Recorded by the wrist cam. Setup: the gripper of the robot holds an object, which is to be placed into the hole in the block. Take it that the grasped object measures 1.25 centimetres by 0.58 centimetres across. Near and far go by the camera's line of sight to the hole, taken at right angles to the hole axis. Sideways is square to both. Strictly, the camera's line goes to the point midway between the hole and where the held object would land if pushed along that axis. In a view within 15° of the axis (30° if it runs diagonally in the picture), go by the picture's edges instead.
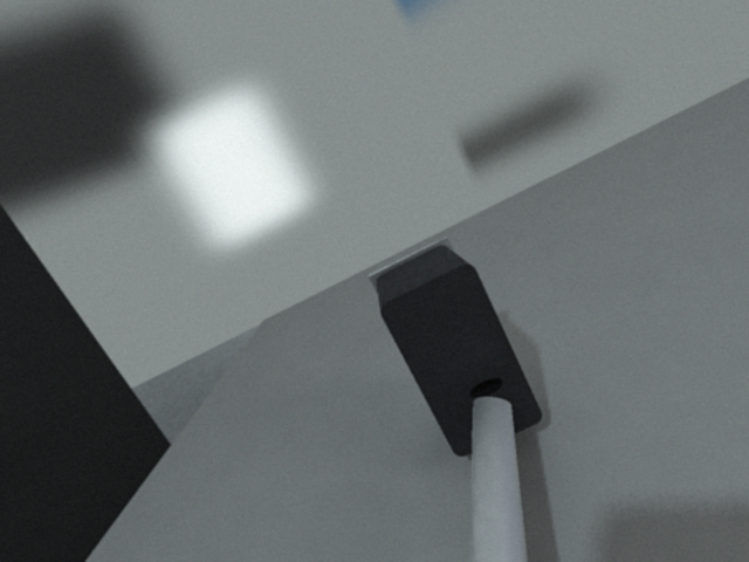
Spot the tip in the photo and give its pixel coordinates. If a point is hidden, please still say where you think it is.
(492, 402)
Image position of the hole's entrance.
(486, 388)
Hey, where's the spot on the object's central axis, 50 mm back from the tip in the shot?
(497, 537)
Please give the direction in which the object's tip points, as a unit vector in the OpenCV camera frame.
[0.24, -0.36, 0.90]
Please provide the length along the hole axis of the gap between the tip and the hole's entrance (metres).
0.0079 m
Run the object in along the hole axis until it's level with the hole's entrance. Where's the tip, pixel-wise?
(485, 391)
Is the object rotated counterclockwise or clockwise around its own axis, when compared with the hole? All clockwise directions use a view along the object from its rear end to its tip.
clockwise
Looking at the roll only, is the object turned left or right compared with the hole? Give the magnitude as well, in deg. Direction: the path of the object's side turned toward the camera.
right, 25°
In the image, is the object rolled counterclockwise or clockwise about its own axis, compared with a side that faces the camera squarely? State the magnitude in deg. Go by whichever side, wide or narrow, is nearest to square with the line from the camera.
clockwise, 5°
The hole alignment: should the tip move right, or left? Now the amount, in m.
right, 0.0008 m
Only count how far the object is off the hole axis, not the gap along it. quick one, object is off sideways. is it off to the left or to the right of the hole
to the left
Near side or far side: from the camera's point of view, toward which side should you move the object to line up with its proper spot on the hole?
Near side
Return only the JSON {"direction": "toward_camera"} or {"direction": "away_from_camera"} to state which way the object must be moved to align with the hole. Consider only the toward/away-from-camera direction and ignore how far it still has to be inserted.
{"direction": "toward_camera"}
